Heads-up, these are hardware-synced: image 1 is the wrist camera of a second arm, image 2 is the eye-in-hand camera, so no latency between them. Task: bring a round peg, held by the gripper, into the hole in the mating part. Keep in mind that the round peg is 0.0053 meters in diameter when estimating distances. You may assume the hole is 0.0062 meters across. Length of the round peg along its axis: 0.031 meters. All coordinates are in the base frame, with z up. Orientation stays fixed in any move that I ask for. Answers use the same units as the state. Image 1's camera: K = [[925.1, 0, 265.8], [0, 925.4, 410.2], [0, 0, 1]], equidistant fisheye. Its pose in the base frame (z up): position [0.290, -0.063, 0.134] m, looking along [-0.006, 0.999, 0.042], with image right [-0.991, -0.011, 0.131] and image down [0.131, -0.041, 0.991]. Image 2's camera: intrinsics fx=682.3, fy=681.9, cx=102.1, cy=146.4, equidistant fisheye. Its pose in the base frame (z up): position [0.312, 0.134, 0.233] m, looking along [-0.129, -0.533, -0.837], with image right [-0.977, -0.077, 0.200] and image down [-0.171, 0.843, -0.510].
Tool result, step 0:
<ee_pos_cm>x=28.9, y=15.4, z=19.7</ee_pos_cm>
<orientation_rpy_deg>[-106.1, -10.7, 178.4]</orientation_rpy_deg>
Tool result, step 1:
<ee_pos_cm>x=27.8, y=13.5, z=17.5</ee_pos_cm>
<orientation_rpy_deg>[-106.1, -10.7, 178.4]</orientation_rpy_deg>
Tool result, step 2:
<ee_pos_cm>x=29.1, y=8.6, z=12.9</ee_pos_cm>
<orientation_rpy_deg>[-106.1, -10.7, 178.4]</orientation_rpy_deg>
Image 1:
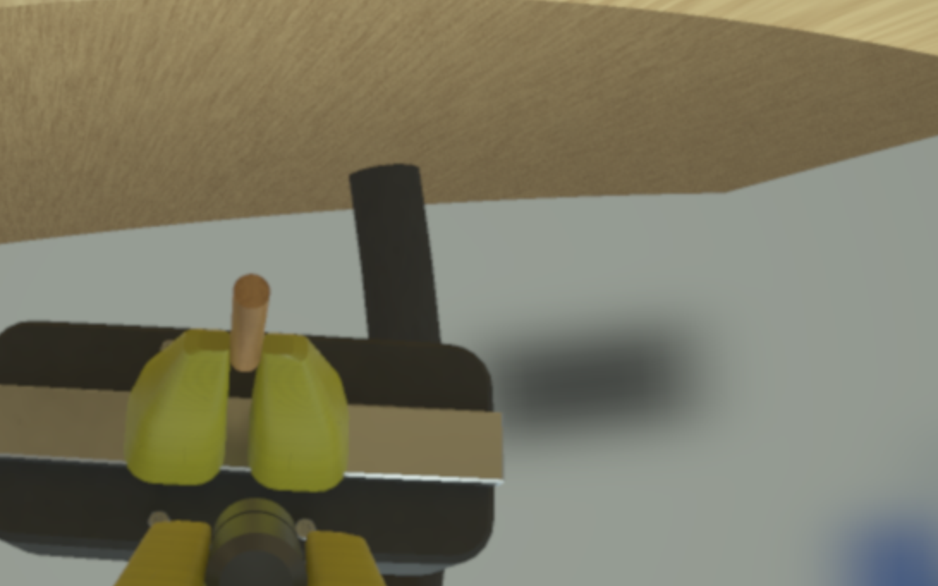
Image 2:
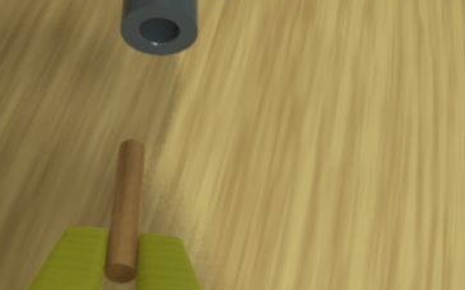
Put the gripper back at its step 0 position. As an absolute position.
x=28.9, y=15.4, z=19.7
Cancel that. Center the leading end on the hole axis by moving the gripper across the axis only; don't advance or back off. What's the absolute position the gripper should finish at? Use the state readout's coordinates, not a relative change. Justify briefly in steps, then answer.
Now at x=29.1, y=8.6, z=12.9
Move by x=0.4, y=0.1, z=3.4
x: 29.1 + 0.4 = 29.5
y: 8.6 + 0.1 = 8.7
z: 12.9 + 3.4 = 16.3
So: x=29.5, y=8.7, z=16.3
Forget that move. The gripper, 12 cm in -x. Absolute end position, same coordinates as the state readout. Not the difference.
x=17.1, y=8.6, z=12.9
